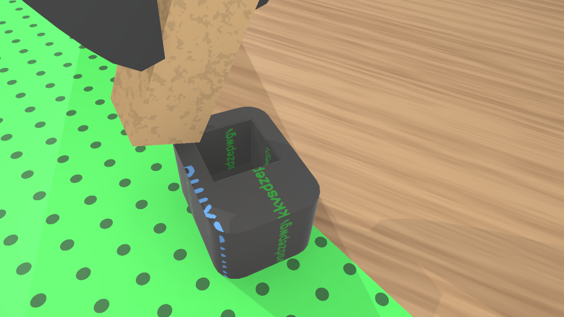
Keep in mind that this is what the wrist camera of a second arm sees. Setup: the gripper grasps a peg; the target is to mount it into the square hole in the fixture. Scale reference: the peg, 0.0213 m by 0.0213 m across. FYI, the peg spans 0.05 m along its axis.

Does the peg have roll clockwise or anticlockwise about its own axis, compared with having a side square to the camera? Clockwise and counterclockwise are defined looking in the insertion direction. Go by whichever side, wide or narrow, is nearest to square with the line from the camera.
Anticlockwise
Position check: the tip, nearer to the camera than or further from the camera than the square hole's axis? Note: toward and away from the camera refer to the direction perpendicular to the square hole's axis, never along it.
Further
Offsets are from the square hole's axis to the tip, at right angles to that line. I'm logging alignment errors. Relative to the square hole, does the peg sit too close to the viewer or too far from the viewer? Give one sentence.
It sits too far from the viewer.
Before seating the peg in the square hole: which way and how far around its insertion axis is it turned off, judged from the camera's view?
counterclockwise 5°
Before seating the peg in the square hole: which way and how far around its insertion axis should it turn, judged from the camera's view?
clockwise 5°
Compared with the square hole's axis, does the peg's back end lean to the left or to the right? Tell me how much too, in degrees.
Right, 23°
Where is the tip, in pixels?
(155, 120)
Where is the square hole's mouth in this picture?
(234, 146)
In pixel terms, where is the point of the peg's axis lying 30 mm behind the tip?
(182, 35)
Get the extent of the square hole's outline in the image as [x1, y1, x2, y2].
[190, 118, 279, 180]
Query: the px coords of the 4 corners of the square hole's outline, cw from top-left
(190, 134), (251, 118), (279, 159), (214, 180)
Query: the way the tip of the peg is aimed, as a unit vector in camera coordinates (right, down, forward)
[-0.43, 0.69, 0.59]
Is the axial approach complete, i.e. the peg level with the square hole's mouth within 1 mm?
No
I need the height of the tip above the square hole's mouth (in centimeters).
0.90 cm
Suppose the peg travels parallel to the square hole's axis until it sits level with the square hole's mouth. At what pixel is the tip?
(160, 141)
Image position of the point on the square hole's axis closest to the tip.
(233, 126)
